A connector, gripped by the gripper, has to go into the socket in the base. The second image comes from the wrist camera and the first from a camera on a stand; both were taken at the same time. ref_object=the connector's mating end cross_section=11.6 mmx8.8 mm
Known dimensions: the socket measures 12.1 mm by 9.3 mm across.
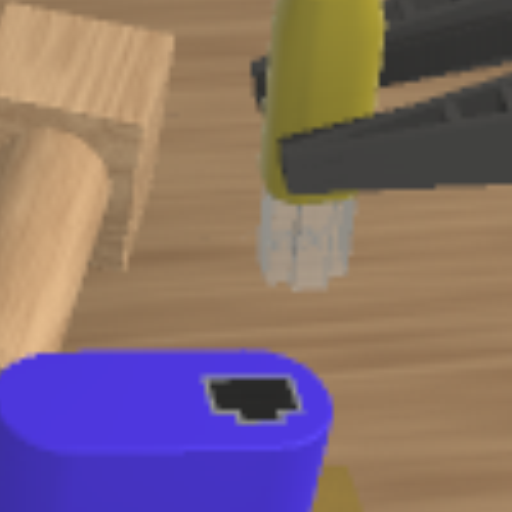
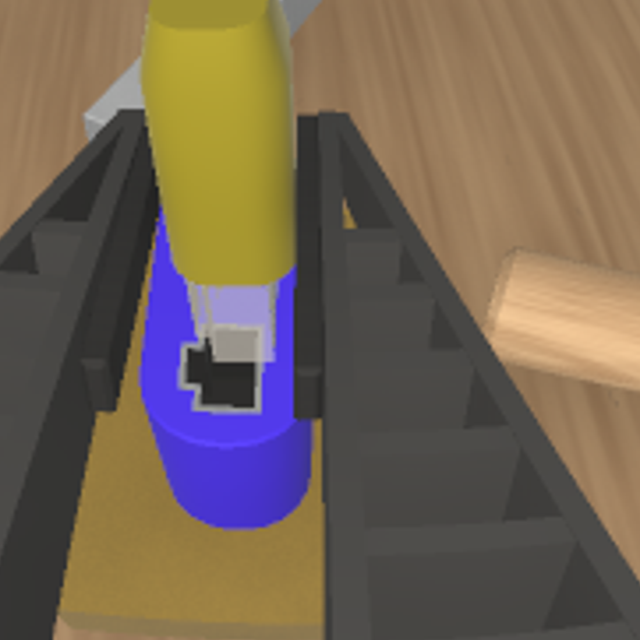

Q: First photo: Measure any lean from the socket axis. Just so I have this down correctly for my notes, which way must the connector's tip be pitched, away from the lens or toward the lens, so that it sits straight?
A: Toward

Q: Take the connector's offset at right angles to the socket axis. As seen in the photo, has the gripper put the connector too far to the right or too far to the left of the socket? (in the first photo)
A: It has put it too far to the right.

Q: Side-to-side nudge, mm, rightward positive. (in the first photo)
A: -3 mm

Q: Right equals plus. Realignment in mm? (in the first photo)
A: -3 mm

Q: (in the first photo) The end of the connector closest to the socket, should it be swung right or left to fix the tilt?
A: It should be swung left.

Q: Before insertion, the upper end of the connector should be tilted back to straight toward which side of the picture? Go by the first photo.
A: Right

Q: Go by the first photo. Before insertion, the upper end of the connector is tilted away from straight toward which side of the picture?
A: Left

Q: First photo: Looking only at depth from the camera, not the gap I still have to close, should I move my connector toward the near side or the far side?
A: Toward the near side.

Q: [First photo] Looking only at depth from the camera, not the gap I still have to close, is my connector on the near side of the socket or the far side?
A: It's on the far side.

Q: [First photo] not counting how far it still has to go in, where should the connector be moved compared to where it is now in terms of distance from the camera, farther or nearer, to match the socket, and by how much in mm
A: nearer, 5 mm
